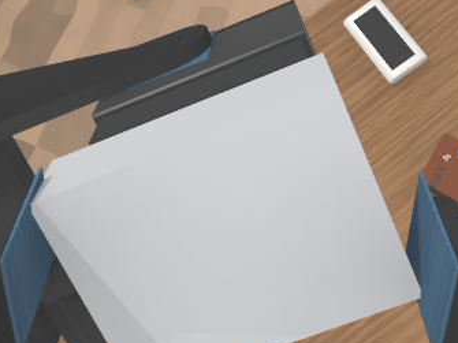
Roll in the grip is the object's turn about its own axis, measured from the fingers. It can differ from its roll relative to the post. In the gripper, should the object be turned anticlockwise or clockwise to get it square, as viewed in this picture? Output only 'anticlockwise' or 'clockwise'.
clockwise
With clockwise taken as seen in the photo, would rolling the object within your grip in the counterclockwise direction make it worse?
Yes
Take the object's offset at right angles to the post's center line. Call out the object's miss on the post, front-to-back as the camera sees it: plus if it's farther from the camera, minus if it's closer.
-2.4 mm
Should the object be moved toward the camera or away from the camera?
away from the camera
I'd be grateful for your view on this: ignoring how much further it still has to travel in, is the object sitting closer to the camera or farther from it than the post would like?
closer
